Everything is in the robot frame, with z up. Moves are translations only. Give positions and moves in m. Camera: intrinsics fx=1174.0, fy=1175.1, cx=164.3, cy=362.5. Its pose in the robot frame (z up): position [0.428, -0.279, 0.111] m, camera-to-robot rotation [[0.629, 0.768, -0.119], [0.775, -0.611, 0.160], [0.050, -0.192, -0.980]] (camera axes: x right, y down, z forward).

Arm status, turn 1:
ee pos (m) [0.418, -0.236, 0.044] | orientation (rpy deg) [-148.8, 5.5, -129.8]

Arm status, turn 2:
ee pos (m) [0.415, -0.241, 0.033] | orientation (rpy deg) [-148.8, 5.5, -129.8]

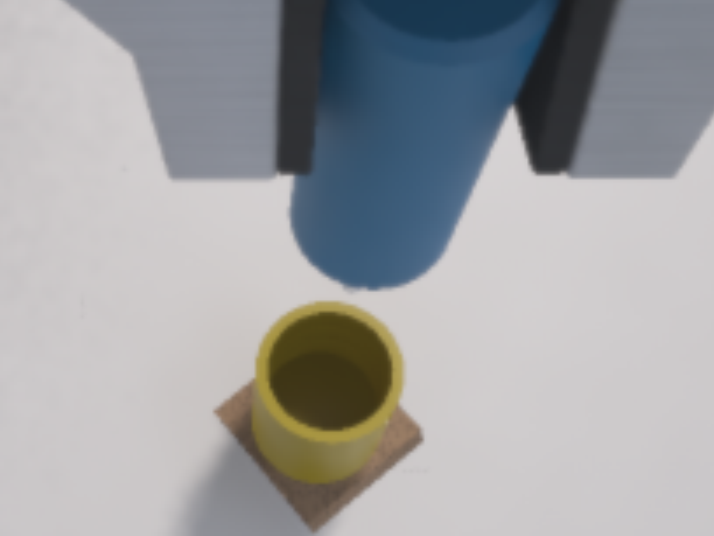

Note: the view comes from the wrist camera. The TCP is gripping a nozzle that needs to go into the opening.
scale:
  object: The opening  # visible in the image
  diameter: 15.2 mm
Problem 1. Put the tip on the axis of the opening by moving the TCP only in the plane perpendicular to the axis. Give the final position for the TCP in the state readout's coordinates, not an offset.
[0.416, -0.242, 0.033]

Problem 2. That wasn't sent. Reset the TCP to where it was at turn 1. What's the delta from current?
[0.003, 0.005, 0.011]
